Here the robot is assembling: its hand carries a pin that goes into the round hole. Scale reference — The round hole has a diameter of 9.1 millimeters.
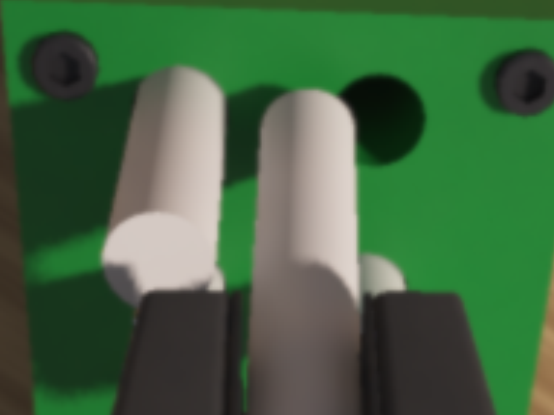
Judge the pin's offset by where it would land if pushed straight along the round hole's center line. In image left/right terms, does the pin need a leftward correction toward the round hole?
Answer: No
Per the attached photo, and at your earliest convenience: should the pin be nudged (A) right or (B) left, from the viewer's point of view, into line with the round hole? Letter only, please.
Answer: A
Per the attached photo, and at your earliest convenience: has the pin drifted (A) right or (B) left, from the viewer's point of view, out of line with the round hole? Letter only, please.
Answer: B
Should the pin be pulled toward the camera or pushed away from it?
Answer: pushed
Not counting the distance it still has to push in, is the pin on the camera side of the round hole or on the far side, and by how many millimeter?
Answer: On the camera side, 1 mm.
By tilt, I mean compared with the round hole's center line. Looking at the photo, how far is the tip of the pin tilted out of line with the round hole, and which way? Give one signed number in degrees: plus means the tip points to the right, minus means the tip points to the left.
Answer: 2.7°
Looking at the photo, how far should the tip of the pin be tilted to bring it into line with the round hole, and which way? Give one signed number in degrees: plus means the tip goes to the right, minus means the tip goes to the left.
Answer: -2.7°
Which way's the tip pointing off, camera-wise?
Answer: Toward the camera.
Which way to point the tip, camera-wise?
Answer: Away from the camera.
